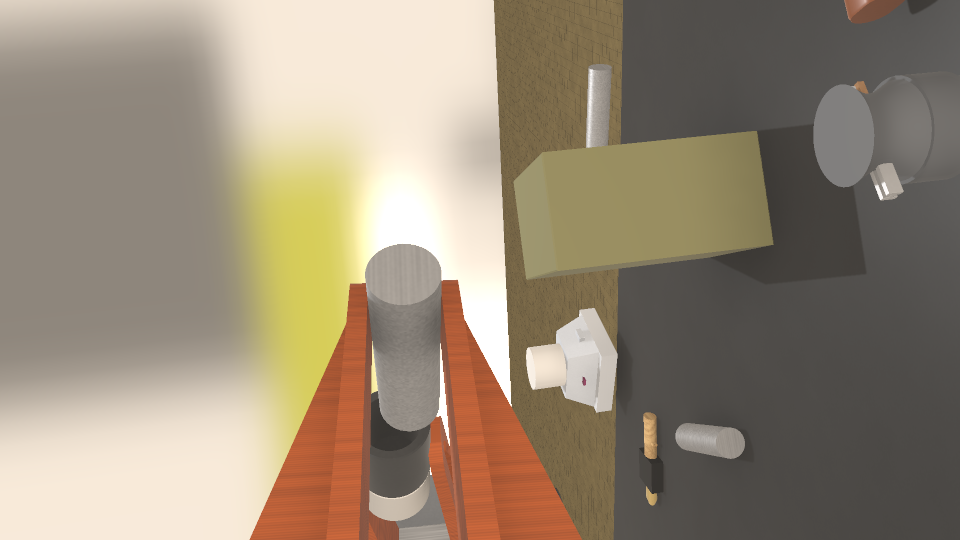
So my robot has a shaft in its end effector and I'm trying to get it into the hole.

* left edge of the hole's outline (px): [360, 424]
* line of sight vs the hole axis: 27°
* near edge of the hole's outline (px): [392, 450]
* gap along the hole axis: 9.5 mm

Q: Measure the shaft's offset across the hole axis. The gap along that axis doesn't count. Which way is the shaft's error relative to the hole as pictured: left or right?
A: Right

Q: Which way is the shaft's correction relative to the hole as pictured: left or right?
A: Left

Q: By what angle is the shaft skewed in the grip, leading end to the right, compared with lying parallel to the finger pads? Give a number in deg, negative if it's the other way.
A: 0
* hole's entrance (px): [390, 422]

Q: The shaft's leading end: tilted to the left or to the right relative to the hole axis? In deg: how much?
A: 0°

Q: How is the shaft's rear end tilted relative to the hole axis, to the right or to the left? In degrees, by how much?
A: 0°
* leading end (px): [409, 403]
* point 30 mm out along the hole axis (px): [386, 363]
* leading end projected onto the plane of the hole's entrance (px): [410, 421]
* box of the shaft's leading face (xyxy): [379, 377, 439, 431]
